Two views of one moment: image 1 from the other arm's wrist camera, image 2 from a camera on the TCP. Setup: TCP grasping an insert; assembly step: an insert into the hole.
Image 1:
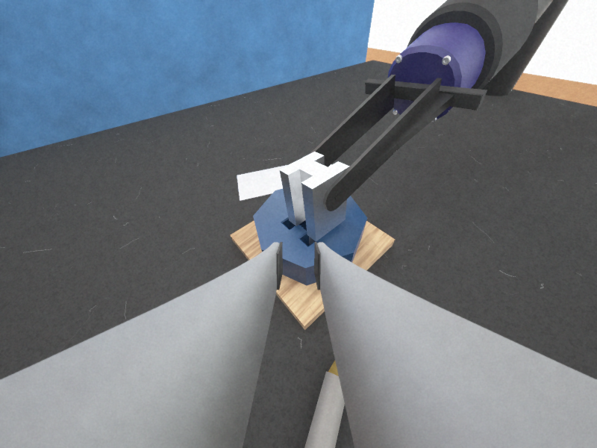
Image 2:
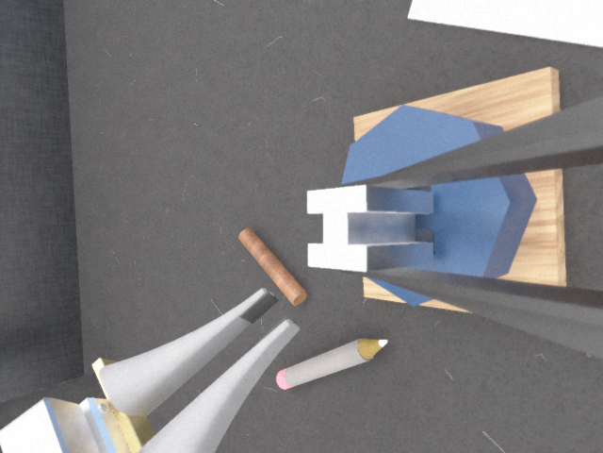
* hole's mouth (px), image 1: [309, 222]
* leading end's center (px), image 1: [316, 220]
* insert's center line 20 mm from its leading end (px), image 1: [315, 200]
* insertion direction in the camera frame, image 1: [0.06, 0.65, 0.75]
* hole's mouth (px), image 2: [401, 218]
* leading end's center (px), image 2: [403, 228]
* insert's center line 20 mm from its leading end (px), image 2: [376, 228]
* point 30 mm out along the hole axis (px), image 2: [360, 223]
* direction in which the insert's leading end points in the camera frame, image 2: [0.73, 0.00, 0.68]
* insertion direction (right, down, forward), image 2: [0.73, -0.08, 0.67]
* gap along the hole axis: 4.0 mm
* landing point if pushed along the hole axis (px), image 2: [408, 227]
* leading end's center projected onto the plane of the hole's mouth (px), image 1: [316, 223]
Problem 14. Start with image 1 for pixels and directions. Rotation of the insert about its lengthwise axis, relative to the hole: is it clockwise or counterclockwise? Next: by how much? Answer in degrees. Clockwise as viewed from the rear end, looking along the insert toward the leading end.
0°
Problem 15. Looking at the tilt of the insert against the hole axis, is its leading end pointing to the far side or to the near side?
near side
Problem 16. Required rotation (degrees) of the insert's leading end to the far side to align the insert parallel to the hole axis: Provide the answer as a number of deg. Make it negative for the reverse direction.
4
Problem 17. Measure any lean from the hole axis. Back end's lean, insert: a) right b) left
b
